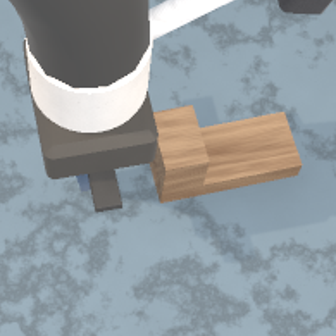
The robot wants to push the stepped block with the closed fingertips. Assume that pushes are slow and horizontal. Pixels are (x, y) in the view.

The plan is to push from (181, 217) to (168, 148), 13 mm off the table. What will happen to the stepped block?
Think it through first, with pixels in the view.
In the view, it goes mostly up.
The center of mass is at (205, 154).
The push's line passes left of the center of mass.
Pushing up, left of the center of mass, turns it clockwise.
Answer: It slides, and turns clockwise by about 40° (seen from above).
